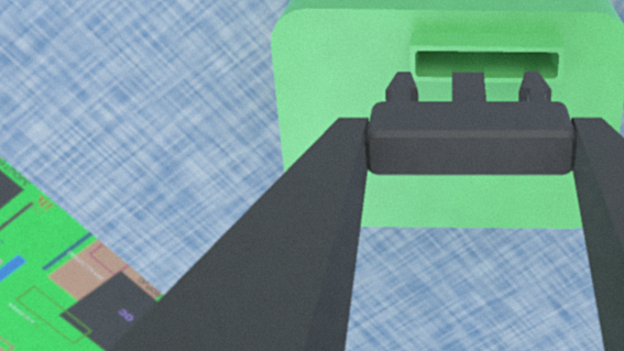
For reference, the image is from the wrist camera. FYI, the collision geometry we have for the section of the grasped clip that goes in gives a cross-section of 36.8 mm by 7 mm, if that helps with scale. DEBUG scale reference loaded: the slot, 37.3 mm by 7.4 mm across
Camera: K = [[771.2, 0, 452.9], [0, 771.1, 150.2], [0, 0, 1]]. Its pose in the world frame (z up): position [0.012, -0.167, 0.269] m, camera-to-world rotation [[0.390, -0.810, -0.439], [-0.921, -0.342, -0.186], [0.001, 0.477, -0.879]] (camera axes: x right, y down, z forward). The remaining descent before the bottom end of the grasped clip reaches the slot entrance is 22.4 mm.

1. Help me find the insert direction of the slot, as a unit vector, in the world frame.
[0.00, 0.00, -1.00]
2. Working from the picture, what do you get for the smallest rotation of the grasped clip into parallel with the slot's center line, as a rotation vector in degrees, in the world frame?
[0, 0, 0]
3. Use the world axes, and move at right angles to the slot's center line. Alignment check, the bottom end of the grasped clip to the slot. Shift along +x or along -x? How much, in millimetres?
2 mm -x
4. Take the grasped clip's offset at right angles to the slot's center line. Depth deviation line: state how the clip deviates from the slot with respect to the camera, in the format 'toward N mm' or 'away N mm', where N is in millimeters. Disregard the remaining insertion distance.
toward 4 mm
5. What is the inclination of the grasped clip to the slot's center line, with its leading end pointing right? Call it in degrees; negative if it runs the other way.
0.0
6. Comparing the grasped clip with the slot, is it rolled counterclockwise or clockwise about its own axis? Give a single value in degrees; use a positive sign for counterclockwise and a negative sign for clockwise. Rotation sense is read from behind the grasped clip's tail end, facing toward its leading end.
+0.8
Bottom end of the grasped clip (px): [467, 85]
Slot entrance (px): [486, 64]
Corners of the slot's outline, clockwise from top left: [414, 50], [559, 52], [557, 78], [415, 77]
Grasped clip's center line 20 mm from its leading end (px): [469, 123]
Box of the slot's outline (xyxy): [414, 50, 559, 78]
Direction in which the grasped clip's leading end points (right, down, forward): [0.00, -0.48, 0.88]
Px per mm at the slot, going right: 3.9
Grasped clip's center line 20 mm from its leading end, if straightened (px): [469, 123]
